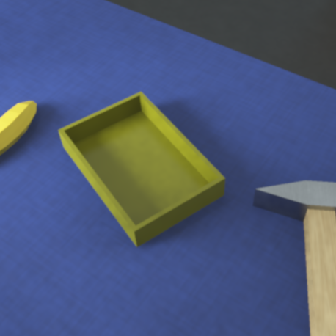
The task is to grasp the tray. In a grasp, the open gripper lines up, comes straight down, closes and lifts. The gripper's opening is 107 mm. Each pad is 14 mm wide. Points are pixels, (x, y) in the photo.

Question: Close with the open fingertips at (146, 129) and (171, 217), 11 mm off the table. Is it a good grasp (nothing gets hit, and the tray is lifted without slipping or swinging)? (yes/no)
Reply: no
